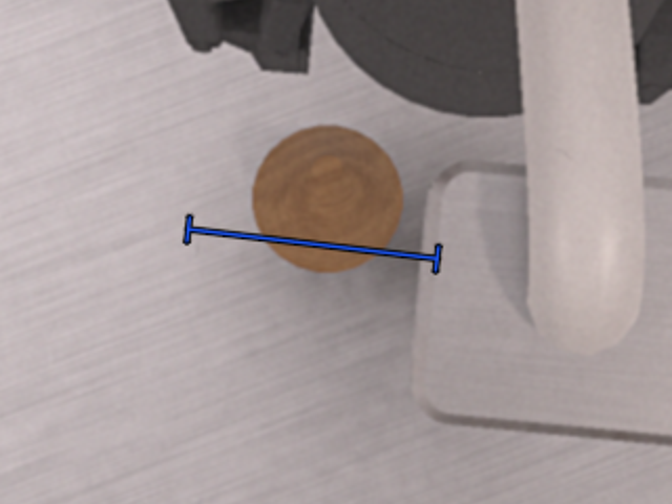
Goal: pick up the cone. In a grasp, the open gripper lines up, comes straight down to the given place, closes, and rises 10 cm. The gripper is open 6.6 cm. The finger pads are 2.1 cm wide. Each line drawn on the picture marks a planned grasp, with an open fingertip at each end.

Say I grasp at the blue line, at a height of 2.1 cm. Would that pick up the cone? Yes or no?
No
